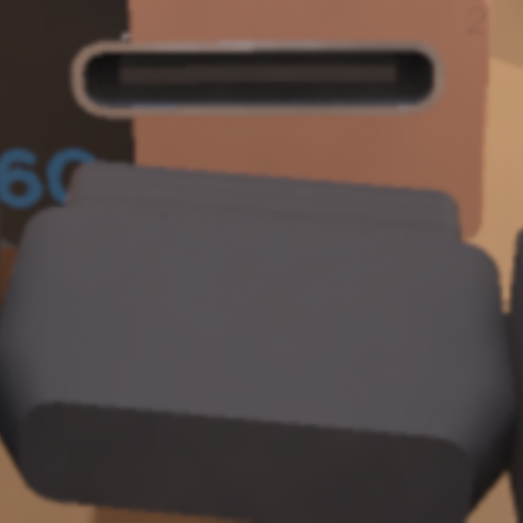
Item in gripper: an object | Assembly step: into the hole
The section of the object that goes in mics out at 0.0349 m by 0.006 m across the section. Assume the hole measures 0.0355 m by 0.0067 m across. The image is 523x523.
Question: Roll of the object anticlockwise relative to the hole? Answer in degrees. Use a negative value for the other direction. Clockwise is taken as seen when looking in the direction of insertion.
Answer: -3

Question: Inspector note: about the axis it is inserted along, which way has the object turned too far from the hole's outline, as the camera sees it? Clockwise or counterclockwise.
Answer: clockwise
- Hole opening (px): (258, 78)
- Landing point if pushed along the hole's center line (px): (260, 79)
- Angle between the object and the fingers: 4°

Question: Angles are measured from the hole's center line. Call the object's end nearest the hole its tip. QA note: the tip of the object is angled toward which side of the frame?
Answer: Right

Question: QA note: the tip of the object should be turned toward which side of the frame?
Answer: Left
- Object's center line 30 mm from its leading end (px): (244, 444)
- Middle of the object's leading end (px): (263, 202)
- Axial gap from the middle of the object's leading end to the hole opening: 20.1 mm
